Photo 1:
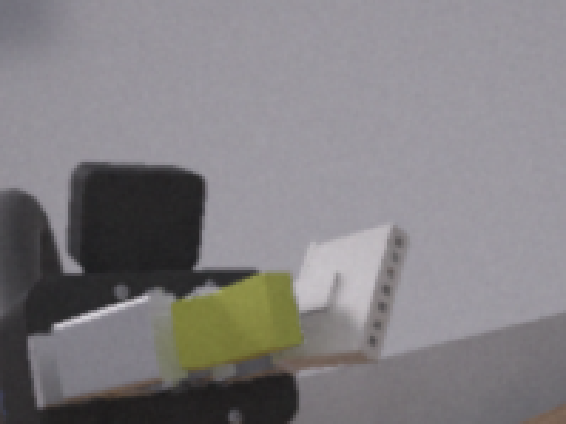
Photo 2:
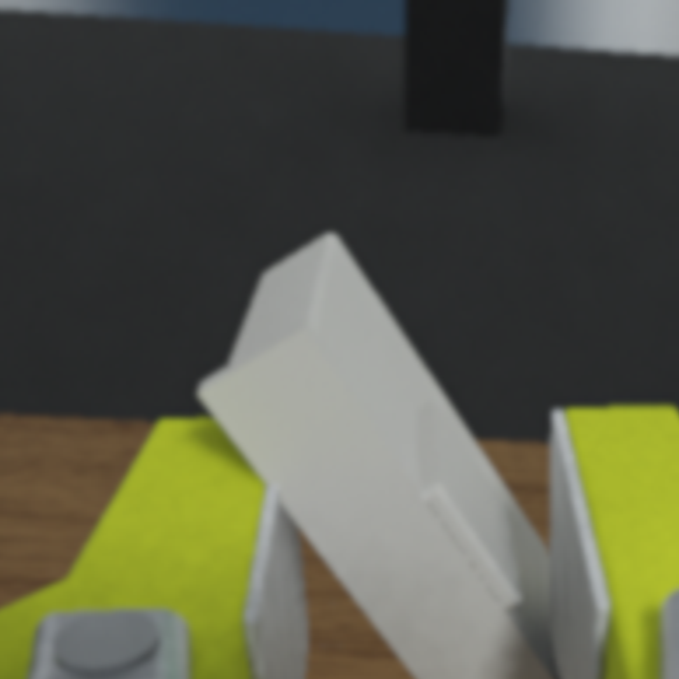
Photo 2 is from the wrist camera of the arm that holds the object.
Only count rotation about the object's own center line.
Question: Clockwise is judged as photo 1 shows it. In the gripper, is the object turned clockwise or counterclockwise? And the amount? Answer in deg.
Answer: 31° clockwise
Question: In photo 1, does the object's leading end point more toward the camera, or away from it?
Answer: toward
